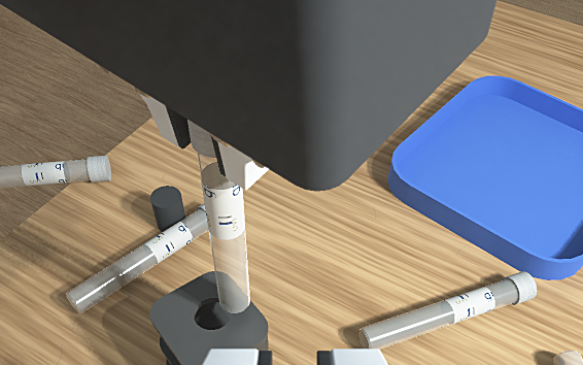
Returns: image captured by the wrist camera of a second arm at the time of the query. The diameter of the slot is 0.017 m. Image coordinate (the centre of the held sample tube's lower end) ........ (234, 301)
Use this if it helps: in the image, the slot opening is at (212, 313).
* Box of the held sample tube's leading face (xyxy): [221, 290, 248, 313]

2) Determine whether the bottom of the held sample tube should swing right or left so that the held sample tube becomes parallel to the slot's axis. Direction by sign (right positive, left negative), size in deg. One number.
0

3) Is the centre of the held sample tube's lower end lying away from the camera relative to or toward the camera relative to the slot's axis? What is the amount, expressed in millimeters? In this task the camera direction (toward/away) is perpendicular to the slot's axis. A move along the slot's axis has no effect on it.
Away, 1 mm
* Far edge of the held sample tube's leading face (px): (233, 290)
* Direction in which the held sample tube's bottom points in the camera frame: [-0.02, 0.59, 0.81]
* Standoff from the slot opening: 6 mm
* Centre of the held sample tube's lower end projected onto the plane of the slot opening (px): (235, 309)
